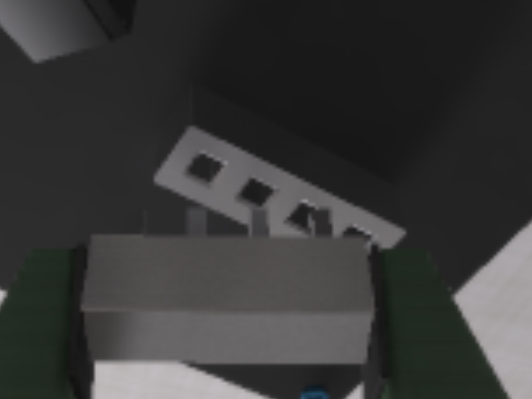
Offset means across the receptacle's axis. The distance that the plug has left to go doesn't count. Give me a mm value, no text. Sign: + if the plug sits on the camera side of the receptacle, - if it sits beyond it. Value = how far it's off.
2.6

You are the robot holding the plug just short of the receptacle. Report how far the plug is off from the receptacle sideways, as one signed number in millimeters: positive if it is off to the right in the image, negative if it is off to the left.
-7.2 mm

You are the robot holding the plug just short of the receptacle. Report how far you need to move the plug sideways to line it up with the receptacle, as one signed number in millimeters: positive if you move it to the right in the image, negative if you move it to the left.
+7.2 mm

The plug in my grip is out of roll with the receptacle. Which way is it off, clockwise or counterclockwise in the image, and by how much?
Counterclockwise, by 31°.

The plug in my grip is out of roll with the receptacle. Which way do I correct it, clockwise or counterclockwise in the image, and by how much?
Clockwise, by 31°.

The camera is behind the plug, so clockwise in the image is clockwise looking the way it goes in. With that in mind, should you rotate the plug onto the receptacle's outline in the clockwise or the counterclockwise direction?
Rotate it in the clockwise direction.
